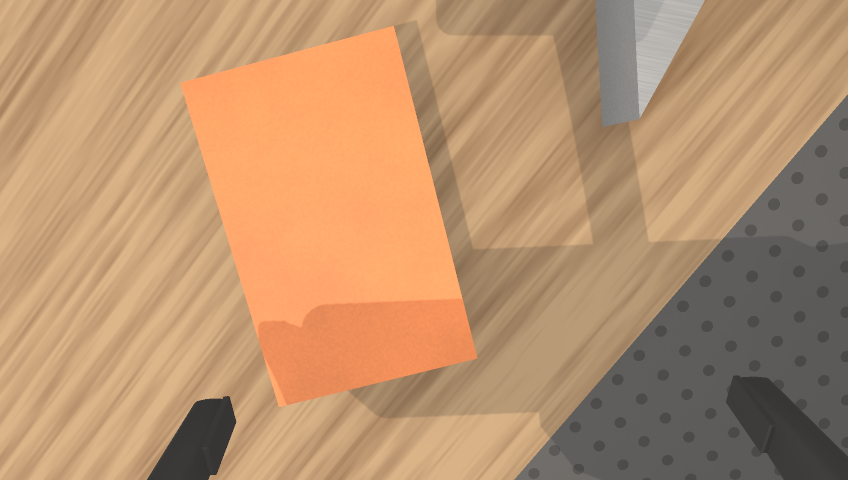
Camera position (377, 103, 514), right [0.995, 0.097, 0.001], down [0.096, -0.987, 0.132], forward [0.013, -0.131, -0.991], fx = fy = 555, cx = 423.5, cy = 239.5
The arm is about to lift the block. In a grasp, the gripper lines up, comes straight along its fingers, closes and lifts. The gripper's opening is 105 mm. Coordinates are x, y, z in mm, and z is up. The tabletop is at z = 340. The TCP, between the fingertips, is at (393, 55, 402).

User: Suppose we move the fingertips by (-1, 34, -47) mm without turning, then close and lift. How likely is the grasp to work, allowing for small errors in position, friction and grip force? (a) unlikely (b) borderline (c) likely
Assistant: a

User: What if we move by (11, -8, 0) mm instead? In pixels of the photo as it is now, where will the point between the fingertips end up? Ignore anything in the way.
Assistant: (527, 436)

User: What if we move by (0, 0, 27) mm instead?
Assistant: (497, 466)

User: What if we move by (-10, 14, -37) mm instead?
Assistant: (436, 289)

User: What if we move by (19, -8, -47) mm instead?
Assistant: (524, 364)

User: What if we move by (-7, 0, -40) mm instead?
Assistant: (442, 337)
